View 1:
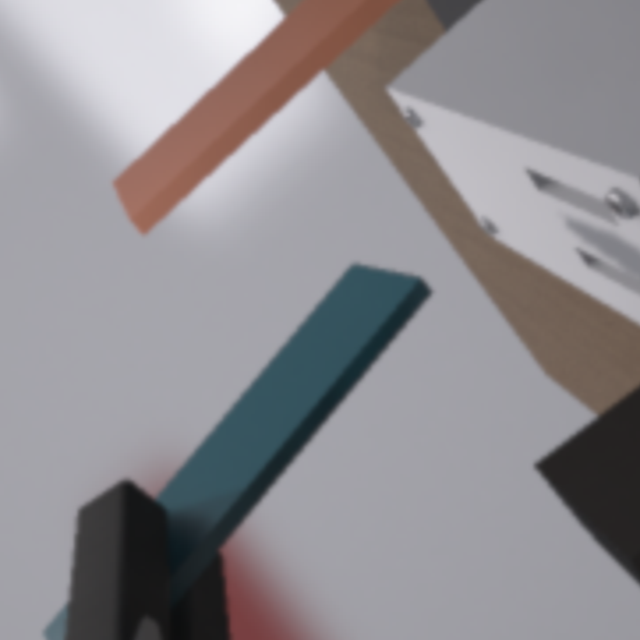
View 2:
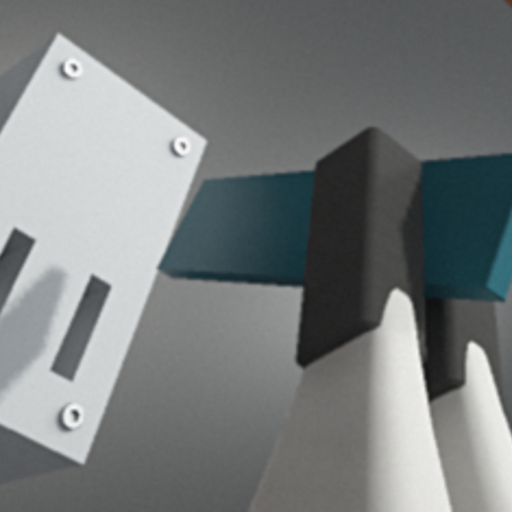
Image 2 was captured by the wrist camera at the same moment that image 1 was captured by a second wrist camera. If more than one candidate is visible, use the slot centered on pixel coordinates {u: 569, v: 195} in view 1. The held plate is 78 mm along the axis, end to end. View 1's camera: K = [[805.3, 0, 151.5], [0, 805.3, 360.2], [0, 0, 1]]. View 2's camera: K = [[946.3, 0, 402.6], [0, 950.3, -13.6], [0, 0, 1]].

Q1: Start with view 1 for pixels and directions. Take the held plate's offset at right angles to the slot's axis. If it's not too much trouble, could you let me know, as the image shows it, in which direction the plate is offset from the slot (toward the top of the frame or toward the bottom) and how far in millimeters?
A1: Toward the top of the frame, 7.4 mm
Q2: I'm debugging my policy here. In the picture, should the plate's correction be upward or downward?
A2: Downward
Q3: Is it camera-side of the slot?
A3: No.
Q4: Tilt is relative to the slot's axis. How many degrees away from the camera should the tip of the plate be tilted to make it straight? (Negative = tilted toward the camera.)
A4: -14°
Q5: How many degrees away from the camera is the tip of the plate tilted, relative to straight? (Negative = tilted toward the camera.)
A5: 14°
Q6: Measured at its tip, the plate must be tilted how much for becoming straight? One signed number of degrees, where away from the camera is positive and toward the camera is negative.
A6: -14°
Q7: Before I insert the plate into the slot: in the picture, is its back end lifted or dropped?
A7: Dropped
